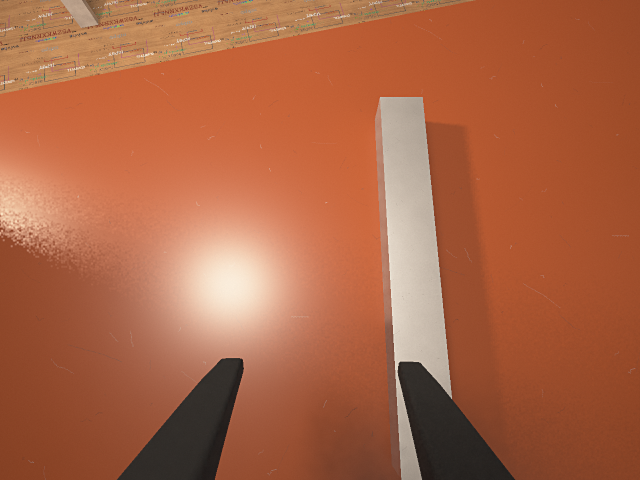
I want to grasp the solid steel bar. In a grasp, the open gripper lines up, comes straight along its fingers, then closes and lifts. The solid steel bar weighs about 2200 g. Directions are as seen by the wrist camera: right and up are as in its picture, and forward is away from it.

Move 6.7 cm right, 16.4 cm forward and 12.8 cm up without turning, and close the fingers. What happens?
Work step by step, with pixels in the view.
Open fingertips: [370, 133] and [437, 134]
Their height above the table: 2.8 cm
Way in: clear.
The fingers overlap it by 0.6 cm from their tips.
Width at the pads: 3.4 cm
Once gripped, the pads press on it head-on.
Weight: about 2200 g
Center of mass: [408, 263]
That's more twist than the pads can resist.
Answer: It swings in the fingers, since they grip too far from its center of mass.
